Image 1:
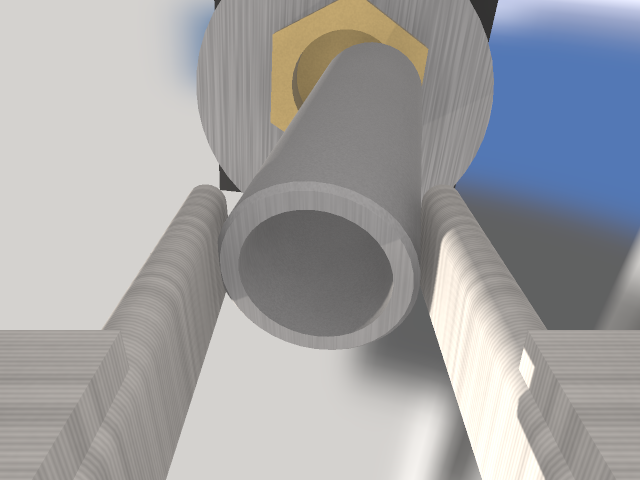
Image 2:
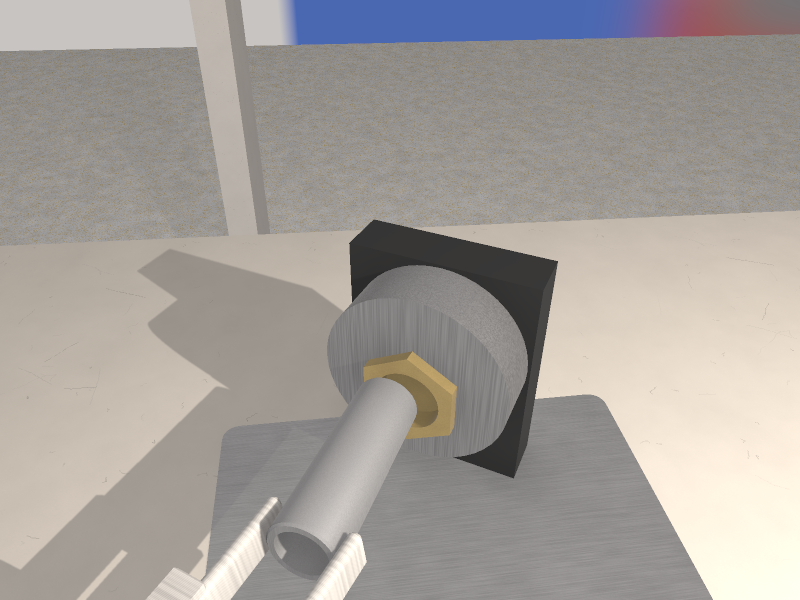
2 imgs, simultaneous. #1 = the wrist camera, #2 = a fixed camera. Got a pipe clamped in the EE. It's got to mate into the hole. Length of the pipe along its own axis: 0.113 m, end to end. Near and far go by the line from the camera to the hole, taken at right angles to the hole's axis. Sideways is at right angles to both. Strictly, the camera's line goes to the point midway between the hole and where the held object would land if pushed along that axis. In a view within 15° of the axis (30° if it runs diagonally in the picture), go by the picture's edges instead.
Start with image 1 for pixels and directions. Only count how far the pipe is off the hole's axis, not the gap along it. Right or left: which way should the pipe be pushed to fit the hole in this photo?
It should be pushed to the left.

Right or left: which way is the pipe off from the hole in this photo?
It's off to the right.

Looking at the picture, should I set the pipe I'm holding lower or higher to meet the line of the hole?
higher

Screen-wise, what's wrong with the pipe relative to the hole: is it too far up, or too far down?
It's too far down on the screen.

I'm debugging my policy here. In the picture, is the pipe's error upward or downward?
Downward

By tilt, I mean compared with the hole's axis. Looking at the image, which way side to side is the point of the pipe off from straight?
Right

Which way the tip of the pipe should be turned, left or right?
It should be turned to the left.

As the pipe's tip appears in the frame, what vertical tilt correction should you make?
Tip tilted down

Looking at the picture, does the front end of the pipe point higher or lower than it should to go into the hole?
higher

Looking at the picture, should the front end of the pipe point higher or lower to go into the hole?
lower
